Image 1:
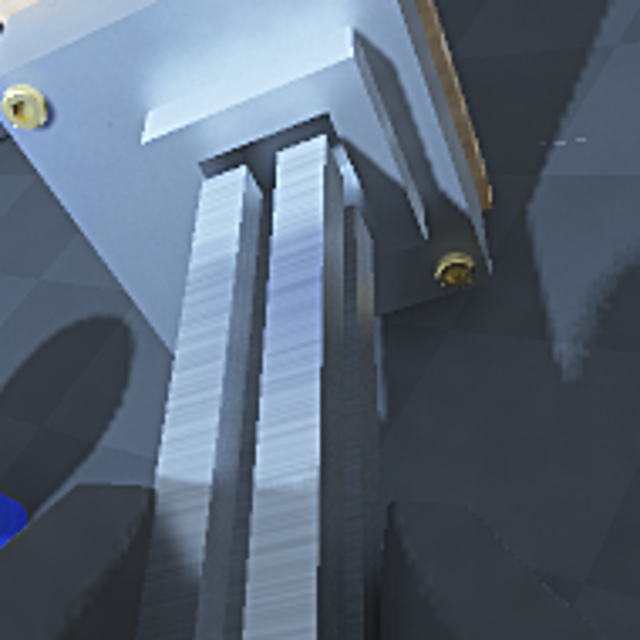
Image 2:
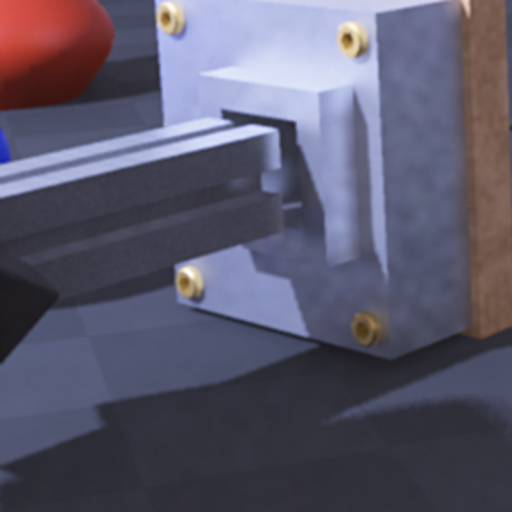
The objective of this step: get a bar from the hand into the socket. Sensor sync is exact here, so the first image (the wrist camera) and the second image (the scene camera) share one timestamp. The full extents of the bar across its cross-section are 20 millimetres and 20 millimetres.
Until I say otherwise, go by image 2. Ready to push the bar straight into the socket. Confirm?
Yes. It's lined up and straight, so push it straight in.
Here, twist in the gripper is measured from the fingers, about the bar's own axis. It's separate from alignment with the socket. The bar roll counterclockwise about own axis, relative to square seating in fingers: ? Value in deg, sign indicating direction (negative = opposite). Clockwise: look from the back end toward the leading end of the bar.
27
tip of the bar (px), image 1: (289, 211)
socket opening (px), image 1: (289, 195)
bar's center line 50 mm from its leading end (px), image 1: (275, 460)
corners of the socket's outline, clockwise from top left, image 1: (197, 163), (327, 111), (377, 225), (257, 266)
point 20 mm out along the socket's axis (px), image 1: (285, 277)
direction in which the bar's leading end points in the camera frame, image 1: [0.05, -0.78, 0.62]
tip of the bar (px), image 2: (245, 174)
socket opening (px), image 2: (261, 169)
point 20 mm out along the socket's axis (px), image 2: (180, 190)
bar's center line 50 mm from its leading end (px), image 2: (25, 232)
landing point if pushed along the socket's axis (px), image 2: (261, 170)
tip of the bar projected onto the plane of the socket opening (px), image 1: (290, 196)
